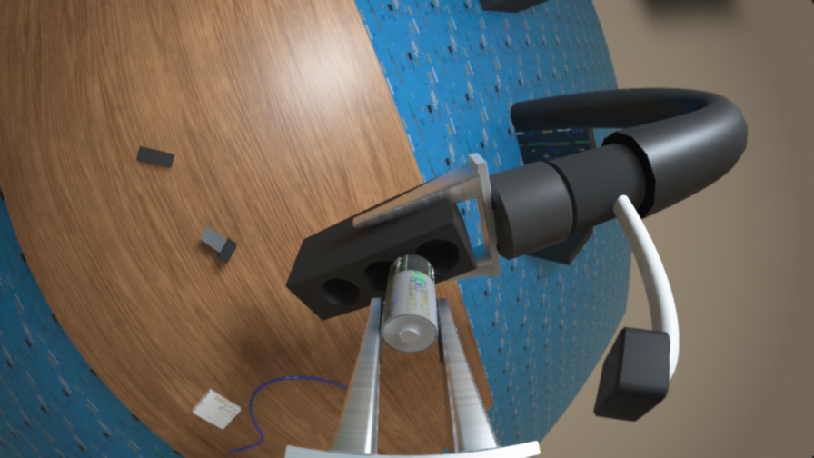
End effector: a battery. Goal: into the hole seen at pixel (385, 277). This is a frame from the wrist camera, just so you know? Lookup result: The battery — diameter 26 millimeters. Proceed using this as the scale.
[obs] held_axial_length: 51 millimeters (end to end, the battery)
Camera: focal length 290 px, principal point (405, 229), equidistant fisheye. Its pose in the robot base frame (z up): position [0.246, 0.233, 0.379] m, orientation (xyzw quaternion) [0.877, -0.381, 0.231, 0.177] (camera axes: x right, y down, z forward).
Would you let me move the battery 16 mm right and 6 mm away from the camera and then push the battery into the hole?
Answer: Not yet. That move goes the wrong way. Swing the battery's rear end 3 degrees right and 11 degrees away from the camera, pivoting on its tip. Move the battery 16 mm left and 6 mm away from the camera. Then guide it straight in.
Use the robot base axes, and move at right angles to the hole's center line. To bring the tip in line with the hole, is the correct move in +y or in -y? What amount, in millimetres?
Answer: +y, 5 mm
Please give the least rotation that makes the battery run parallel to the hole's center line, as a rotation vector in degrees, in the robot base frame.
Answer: [8, -4, 7]
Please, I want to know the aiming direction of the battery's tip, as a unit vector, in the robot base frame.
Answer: [0.59, -0.19, -0.79]
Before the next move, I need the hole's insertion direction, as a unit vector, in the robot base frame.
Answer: [0.66, 0.00, -0.75]
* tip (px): (411, 273)
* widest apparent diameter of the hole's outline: 44 px
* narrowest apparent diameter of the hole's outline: 31 px
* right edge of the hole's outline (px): (407, 277)
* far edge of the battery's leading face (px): (410, 290)
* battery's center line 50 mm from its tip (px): (408, 335)
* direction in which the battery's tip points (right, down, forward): [0.04, -0.43, 0.90]
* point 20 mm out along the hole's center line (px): (384, 302)
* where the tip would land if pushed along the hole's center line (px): (411, 270)
